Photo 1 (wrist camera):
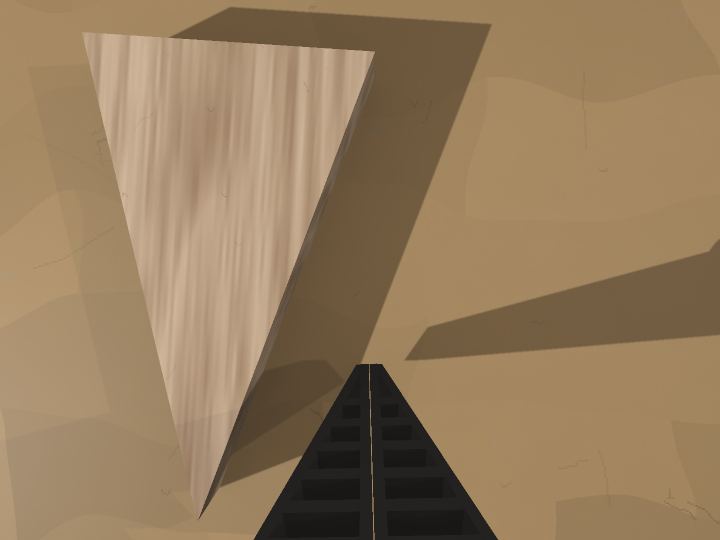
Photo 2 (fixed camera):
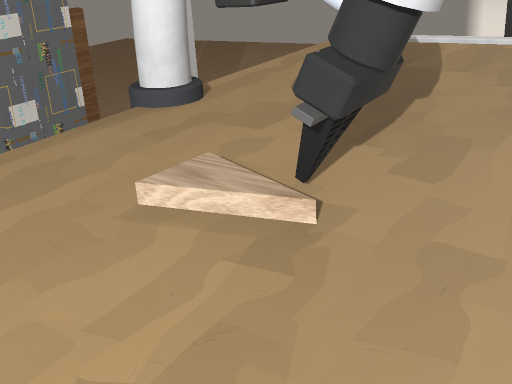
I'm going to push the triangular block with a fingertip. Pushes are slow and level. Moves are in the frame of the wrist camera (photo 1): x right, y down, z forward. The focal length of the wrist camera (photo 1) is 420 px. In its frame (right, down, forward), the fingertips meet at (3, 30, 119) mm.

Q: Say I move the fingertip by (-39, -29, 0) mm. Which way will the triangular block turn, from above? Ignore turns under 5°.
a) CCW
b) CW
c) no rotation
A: b

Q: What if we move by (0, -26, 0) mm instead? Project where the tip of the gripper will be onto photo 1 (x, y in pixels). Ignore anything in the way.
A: (369, 283)

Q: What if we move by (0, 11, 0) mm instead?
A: (369, 413)

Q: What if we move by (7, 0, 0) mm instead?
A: (393, 374)
